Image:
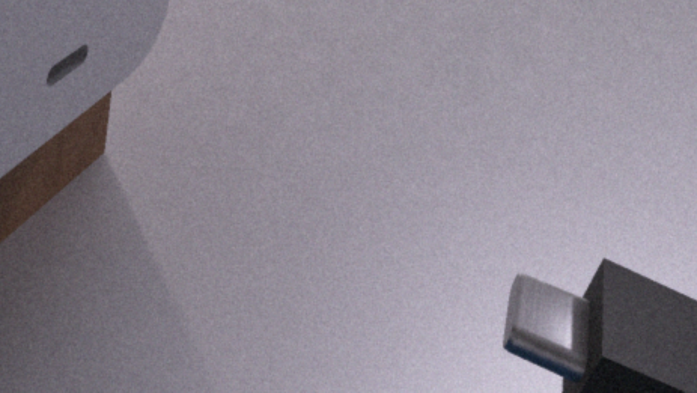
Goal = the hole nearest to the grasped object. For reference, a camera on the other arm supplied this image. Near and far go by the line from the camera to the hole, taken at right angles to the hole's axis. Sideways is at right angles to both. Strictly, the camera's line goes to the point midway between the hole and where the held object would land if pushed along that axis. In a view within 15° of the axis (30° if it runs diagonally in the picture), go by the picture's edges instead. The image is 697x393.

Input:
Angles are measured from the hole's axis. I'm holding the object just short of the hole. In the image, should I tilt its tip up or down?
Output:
Up
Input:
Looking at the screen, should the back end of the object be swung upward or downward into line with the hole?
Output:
downward
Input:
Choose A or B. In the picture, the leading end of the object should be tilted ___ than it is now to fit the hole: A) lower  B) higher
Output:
B
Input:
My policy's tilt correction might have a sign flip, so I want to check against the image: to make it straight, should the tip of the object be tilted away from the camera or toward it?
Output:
The tip should be tilted away from the camera.
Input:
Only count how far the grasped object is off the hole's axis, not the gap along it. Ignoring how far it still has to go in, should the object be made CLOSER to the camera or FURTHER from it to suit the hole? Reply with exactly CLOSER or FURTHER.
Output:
FURTHER
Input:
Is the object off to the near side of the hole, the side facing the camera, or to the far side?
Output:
near
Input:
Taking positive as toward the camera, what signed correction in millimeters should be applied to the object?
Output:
-2 mm
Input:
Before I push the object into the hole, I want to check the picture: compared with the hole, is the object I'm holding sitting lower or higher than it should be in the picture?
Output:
lower
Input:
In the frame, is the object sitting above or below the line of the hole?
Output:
Below
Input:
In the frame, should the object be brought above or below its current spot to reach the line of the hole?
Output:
Above
